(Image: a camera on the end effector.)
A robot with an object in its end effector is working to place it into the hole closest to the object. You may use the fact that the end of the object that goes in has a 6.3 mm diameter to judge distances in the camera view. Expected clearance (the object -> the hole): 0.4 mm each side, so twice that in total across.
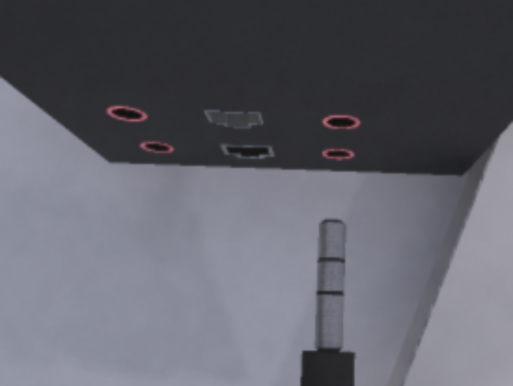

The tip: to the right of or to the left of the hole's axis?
Left
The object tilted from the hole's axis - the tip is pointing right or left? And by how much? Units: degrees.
0.0°
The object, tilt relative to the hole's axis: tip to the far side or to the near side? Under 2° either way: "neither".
neither
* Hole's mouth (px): (341, 122)
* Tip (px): (332, 220)
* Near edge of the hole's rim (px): (341, 116)
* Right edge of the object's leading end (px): (342, 221)
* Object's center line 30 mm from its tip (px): (328, 351)
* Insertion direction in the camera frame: [0.03, -0.98, 0.19]
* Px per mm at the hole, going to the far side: 1.5
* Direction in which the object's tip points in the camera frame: [0.03, -0.98, 0.19]
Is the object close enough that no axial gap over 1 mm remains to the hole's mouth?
No
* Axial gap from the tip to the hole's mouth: 25 mm
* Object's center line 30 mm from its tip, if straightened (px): (328, 351)
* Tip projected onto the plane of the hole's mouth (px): (335, 121)
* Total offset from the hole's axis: 1 mm
